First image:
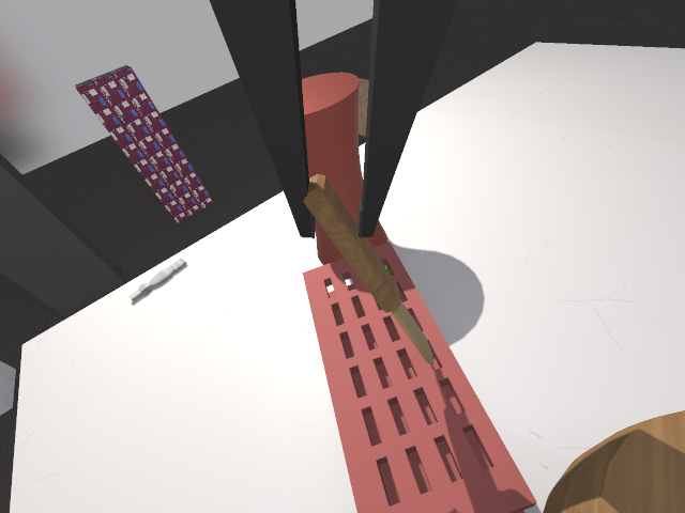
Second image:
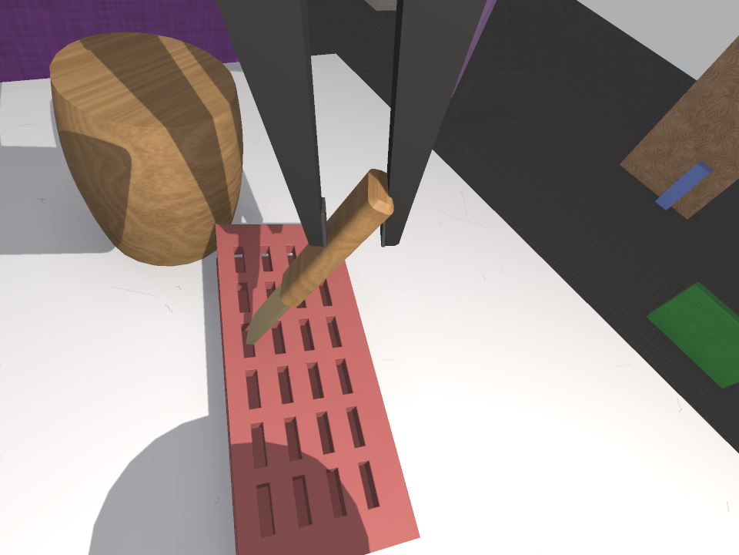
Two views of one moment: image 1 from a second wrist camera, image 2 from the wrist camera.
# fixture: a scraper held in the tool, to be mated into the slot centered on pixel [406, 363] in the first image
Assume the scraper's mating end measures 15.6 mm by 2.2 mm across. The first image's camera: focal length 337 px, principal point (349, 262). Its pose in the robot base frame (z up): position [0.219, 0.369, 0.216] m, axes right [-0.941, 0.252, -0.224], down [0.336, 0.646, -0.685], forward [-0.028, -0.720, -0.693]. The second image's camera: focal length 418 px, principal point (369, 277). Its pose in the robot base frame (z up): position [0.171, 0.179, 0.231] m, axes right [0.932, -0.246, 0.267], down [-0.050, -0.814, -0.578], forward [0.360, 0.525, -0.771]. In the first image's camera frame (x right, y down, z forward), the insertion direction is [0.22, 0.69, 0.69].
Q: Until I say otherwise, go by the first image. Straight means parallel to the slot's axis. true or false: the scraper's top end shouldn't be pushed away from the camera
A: true
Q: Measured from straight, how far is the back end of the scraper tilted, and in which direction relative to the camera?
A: 5°, away from the camera
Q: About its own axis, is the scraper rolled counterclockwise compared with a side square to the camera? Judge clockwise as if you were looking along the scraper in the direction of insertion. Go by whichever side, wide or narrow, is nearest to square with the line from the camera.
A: no
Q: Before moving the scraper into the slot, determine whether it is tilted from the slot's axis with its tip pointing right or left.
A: right
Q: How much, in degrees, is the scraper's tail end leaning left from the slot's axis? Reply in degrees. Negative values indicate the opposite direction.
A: +16
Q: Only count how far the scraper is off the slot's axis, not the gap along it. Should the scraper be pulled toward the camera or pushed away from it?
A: pulled
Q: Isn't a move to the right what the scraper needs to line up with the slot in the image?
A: No
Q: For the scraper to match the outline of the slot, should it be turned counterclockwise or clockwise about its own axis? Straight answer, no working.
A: counterclockwise
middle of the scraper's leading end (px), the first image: (431, 357)
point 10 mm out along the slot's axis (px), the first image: (404, 354)
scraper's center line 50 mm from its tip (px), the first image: (394, 303)
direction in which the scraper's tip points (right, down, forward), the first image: [0.49, 0.67, 0.56]
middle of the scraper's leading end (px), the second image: (248, 334)
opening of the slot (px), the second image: (278, 336)
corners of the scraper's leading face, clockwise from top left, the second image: (249, 326), (251, 326), (248, 344), (245, 343)
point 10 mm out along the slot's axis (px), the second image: (280, 326)
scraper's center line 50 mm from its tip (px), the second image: (287, 292)
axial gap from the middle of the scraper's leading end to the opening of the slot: 0.7 mm
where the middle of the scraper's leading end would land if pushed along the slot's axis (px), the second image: (248, 335)
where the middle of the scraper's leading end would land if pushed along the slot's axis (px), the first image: (431, 357)
